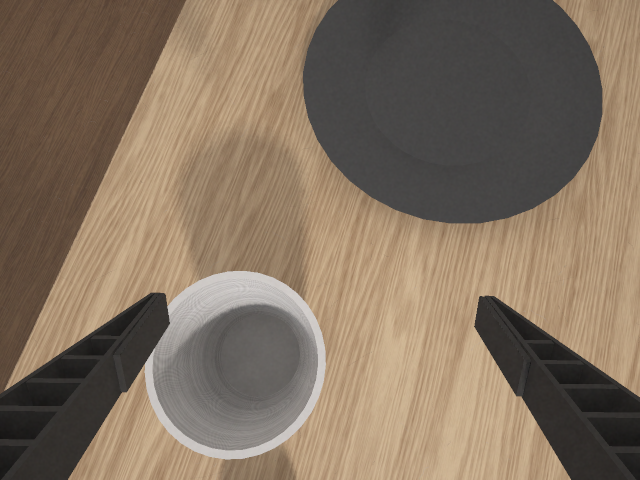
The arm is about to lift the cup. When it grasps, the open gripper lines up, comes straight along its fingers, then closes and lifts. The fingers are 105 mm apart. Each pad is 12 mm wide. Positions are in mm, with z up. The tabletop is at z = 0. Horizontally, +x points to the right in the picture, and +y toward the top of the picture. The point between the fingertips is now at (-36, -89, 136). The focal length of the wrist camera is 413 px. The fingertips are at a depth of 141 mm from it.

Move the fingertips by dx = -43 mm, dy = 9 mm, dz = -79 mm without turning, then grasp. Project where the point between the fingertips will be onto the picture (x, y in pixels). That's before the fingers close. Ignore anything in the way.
(241, 302)

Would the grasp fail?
No
